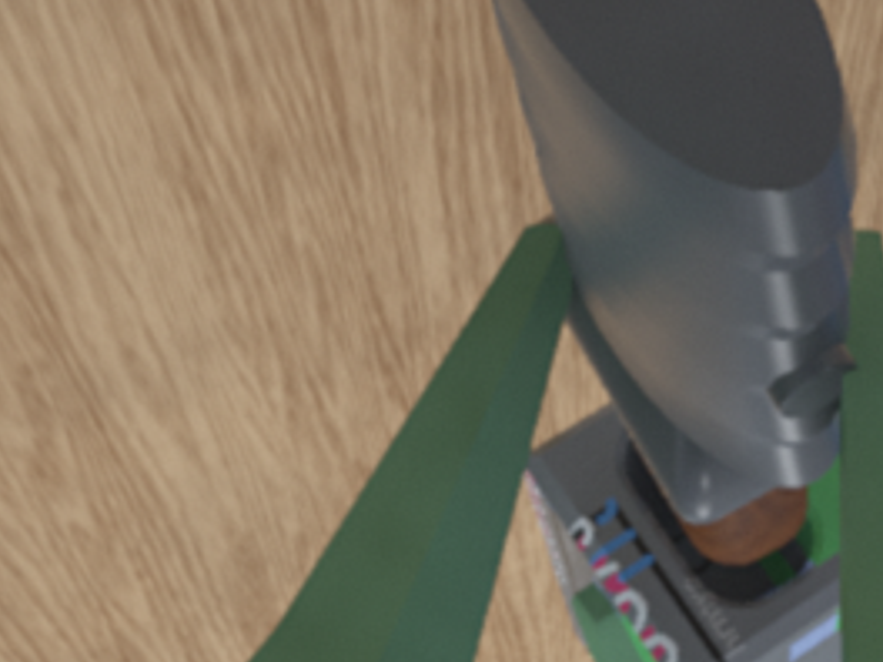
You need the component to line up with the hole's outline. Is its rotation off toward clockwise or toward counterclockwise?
It's off toward clockwise.

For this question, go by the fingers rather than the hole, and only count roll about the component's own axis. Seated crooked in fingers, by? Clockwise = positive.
-32°

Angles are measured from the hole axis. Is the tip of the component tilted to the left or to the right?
The tip is tilted to the right.
